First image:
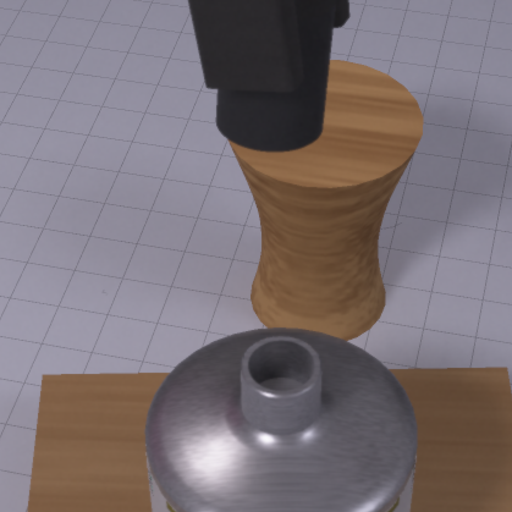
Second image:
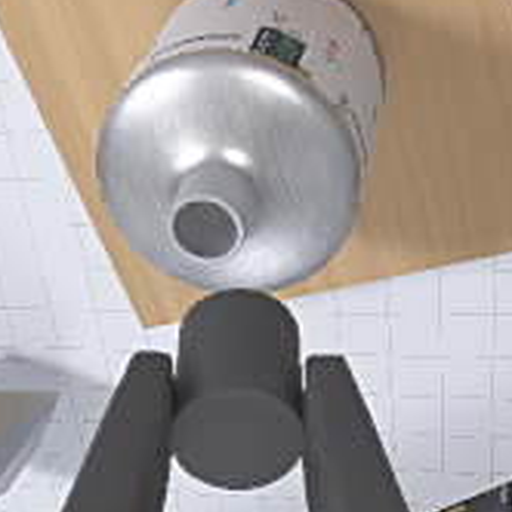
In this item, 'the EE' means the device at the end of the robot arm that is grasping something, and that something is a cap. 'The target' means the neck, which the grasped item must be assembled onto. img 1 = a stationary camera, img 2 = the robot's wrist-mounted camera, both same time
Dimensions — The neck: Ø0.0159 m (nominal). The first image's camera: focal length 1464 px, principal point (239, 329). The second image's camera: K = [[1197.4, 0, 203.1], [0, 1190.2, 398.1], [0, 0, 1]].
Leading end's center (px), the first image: (269, 124)
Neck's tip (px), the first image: (281, 365)
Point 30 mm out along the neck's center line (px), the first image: (281, 256)
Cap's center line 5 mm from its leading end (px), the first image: (271, 100)
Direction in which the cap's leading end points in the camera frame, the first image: [-0.05, 0.78, 0.62]
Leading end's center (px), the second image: (239, 338)
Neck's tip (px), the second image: (204, 229)
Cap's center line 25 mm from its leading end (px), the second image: (237, 439)
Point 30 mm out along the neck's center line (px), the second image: (168, 313)
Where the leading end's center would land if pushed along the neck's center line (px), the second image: (286, 201)
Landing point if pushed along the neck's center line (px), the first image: (269, 299)
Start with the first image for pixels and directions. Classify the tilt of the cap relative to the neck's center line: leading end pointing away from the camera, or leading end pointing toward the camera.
Toward
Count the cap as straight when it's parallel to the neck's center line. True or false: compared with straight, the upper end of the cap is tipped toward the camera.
False
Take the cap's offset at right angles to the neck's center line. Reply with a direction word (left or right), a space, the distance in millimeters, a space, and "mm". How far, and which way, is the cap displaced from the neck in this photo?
left 2.3 mm
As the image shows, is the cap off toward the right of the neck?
No
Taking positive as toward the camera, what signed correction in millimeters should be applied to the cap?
+17.5 mm
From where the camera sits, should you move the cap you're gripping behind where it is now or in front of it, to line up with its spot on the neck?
In front
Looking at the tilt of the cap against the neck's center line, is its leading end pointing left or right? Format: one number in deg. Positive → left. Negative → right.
4.0
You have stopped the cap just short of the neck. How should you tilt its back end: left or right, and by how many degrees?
Left, 4.0°
